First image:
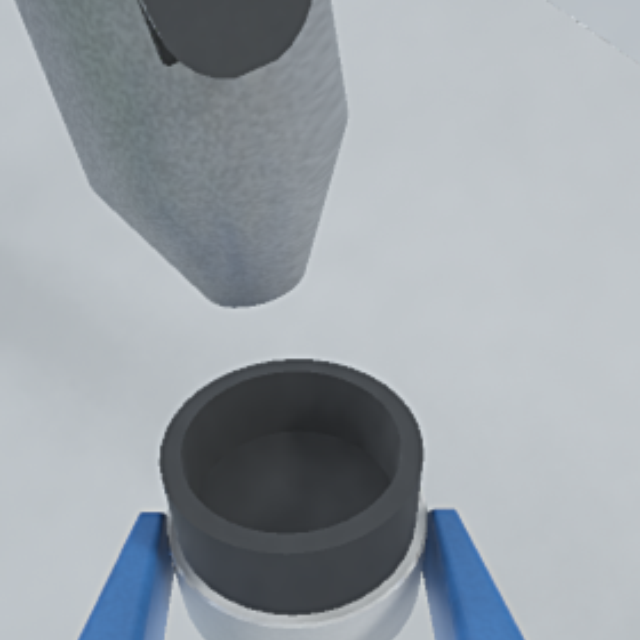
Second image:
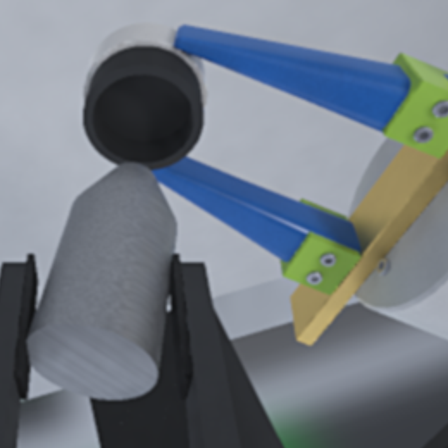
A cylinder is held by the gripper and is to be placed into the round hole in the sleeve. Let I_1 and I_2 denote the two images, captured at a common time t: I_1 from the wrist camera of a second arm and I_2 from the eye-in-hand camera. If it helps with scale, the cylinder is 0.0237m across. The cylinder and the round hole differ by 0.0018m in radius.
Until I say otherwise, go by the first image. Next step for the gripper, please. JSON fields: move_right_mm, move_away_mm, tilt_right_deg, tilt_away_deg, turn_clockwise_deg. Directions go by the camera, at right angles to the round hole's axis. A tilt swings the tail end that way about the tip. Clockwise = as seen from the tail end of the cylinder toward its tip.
{"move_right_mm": 2.3, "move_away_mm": -0.5, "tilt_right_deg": 9, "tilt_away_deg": -4, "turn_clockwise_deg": 0}
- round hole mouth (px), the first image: (290, 443)
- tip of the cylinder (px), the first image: (254, 277)
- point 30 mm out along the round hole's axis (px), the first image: (273, 227)
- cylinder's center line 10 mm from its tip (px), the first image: (228, 185)
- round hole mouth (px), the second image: (142, 120)
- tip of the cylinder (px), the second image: (133, 179)
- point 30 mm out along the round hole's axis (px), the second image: (137, 187)
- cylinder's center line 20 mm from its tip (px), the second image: (118, 243)
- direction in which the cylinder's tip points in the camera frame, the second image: [0.20, -0.64, 0.74]
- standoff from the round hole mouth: 24.3 mm
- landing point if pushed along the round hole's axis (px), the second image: (138, 127)
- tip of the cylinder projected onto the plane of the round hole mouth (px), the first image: (271, 442)
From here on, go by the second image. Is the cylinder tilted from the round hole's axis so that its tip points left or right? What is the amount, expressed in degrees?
6 degrees right
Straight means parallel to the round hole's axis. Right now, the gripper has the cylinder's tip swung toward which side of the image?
Right
